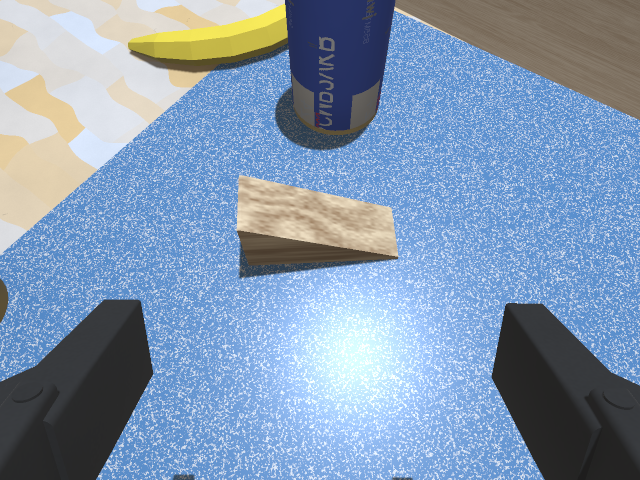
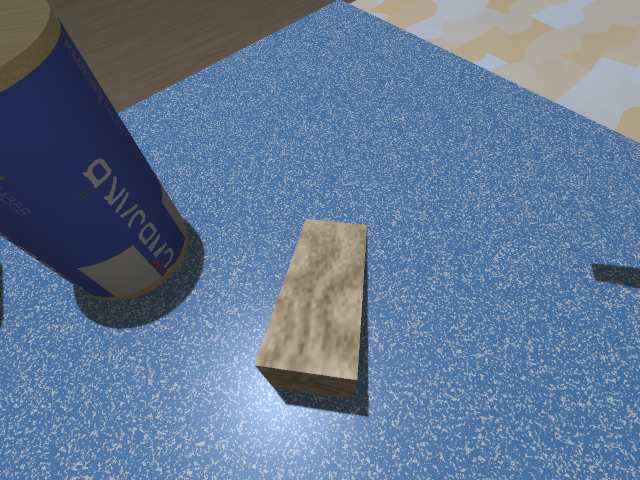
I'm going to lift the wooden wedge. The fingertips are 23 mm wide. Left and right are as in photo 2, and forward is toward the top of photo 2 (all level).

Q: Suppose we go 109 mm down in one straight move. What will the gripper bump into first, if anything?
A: Nothing
